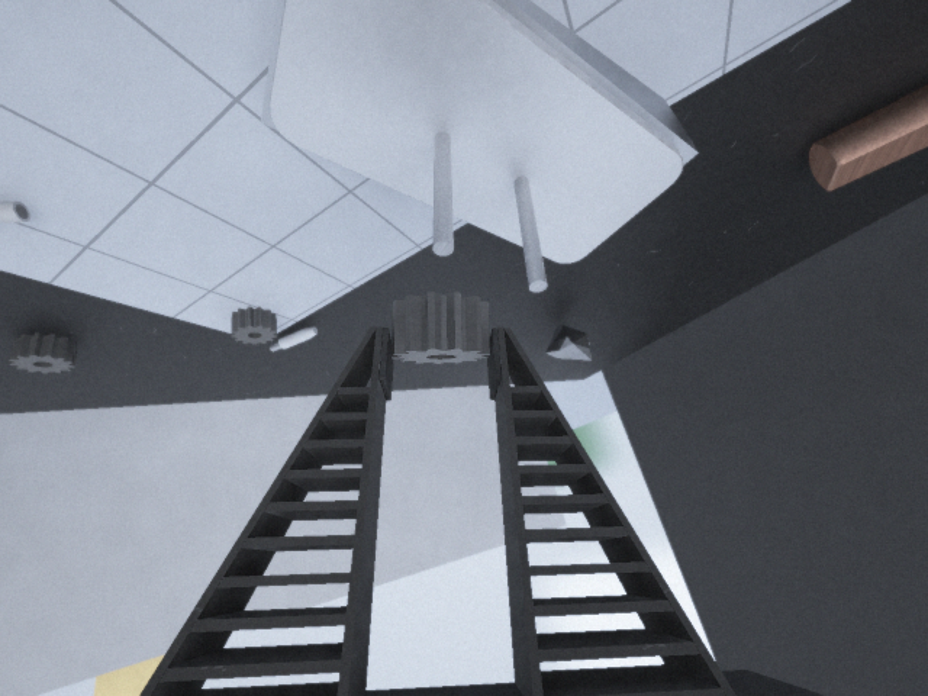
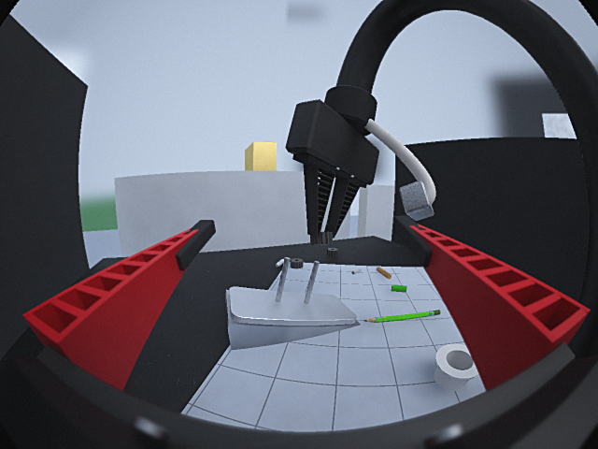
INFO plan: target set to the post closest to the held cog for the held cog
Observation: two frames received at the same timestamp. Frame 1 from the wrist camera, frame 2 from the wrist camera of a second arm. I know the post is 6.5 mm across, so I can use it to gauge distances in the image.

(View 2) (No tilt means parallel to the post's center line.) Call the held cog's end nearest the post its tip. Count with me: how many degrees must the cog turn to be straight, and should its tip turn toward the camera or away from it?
11.3 degrees, away from the camera.

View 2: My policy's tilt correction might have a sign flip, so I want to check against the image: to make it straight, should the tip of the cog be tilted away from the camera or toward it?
The tip should be tilted away from the camera.

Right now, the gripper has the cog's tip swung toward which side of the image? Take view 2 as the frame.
Right

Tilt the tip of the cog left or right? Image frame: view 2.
Left

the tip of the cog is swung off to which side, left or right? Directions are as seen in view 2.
right
